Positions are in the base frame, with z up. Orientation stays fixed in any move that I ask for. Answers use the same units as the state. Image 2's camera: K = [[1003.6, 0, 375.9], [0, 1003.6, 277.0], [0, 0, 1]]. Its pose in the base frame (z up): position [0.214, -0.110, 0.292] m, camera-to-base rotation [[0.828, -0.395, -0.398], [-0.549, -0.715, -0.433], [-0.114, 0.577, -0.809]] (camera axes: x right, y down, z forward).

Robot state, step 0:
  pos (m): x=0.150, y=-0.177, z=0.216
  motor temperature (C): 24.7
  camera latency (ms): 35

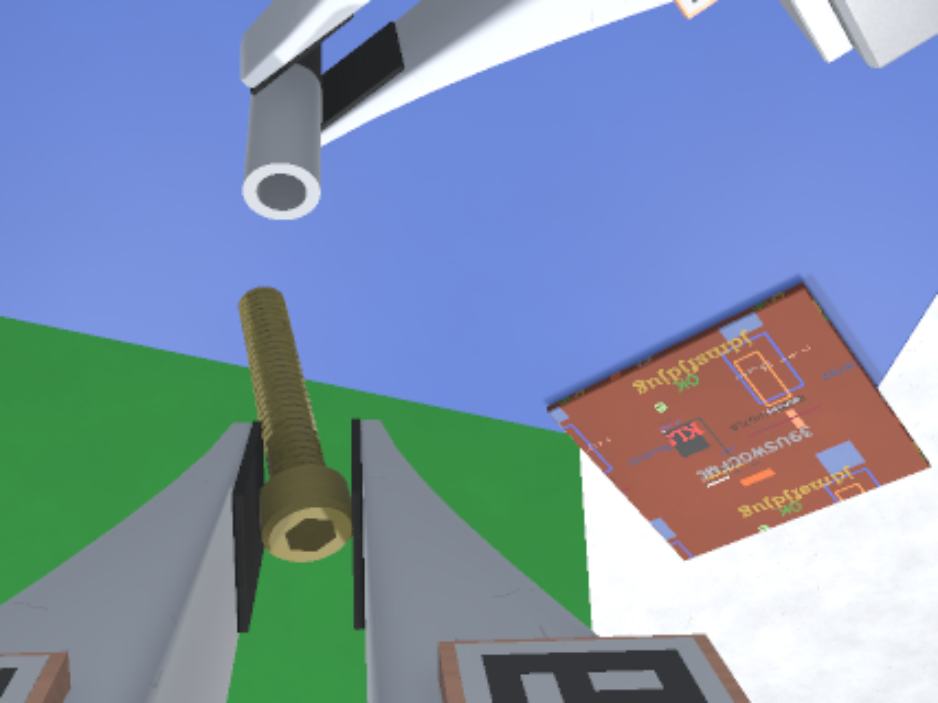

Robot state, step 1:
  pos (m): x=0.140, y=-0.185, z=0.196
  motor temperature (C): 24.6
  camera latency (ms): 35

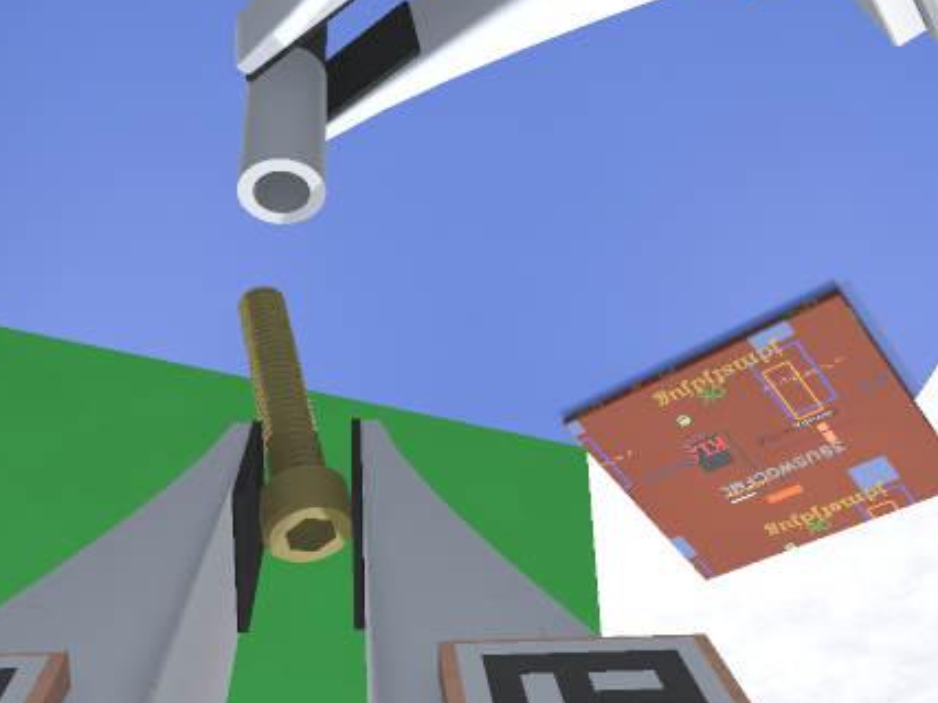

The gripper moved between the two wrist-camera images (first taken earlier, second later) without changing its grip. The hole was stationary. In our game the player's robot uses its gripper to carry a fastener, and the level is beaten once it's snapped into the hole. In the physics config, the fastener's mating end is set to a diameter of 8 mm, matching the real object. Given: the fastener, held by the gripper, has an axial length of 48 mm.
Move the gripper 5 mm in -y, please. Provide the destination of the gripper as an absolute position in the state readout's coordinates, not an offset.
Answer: x=0.140, y=-0.190, z=0.196

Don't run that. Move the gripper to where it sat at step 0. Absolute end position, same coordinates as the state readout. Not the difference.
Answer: x=0.150, y=-0.177, z=0.216
